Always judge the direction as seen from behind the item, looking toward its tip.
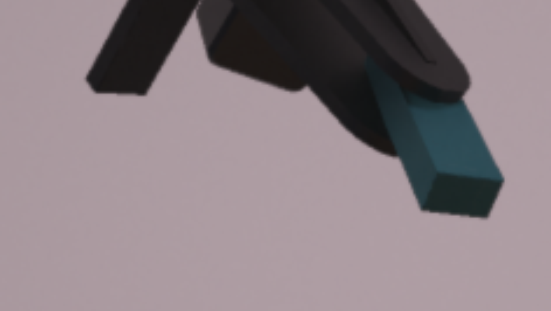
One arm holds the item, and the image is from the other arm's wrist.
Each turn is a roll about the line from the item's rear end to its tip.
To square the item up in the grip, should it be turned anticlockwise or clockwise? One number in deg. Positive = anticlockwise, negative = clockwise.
14

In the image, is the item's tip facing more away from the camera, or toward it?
toward

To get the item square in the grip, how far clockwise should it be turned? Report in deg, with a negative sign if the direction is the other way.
-14
